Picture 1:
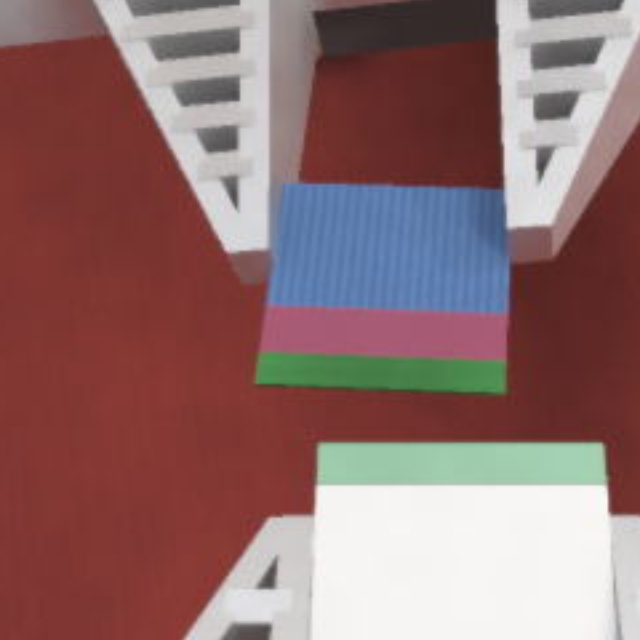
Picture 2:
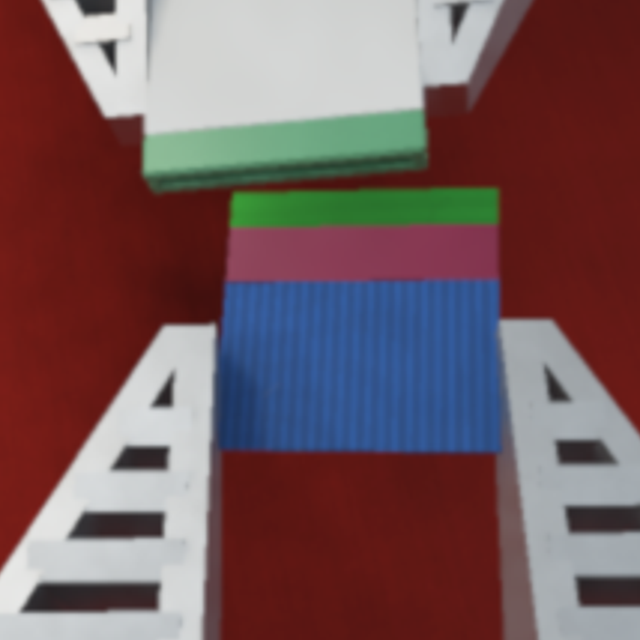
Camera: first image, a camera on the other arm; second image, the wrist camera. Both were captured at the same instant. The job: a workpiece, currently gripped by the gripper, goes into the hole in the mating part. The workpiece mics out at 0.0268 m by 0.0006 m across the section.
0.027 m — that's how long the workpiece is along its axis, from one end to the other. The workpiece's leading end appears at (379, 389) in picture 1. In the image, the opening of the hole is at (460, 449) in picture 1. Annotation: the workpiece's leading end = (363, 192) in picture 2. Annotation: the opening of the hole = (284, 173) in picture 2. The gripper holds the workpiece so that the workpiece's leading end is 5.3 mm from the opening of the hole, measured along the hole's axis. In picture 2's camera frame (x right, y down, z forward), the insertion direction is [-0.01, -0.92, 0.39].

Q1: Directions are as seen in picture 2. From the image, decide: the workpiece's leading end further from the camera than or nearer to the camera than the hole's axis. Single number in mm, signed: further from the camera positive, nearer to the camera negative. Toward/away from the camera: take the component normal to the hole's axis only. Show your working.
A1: Picture 2: leading end at (363, 192), hole at (284, 173)
Picture 1: leading end at (379, 389), hole at (460, 449)
Let g be the gap along the axis, d the offset away from picture 2's camera, and s the offset to the right in picture 2
s ≈ 8.2 mm
In picture 2 it looks 1.9 mm out along the axis: 0.86 g + 0.51 d - 0.02 s = 1.9
In picture 1 it looks 6.5 mm out along the axis: 0.89 g - 0.45 d - 0.04 s = 6.5
Solving: g = 5.2 mm, d = -4.8 mm
=> -4.8
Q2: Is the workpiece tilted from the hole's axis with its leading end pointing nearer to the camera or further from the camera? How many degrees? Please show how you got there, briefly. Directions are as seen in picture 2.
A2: If it were straight, the workpiece would be seen about 61° from end-on
It's seen about 61° from end-on
Its back end leans 61 - 61 = 0°
=> 0°
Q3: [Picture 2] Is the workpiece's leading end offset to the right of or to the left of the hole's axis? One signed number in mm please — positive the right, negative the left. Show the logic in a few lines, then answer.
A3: Leading end at (363, 192), hole at (284, 173)
Gap along the axis ≈ 5.3 mm
Pushed straight in, it lands at (361, 147)
Its miss has a component of 77.4 px to the right
Scale that way ≈ 9.5 px/mm
Offset = 77.4 / 9.5 = 8.1 mm
=> 8.1
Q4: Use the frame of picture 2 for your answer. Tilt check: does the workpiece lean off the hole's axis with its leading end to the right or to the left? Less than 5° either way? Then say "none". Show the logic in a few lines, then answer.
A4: Leading end at (363, 192)
20 mm back along its center line: (357, 377)
If it were straight, that would be at (369, 376)
The difference has a component of 12.2 px to the left
At about 10.54 px/mm, that's 12.2 / 10.54 = 1.2 mm
Its back end leans asin(1.2 / 20) = 3° that way, so its leading end points to the right
=> none
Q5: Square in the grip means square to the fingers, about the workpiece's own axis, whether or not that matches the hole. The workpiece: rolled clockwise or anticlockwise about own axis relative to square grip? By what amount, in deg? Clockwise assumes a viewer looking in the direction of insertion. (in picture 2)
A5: 6° anticlockwise
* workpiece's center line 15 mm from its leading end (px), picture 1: (389, 273)
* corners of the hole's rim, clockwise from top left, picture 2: (161, 181), (410, 159), (411, 164), (163, 186)
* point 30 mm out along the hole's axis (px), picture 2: (285, 441)
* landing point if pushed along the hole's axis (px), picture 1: (378, 433)
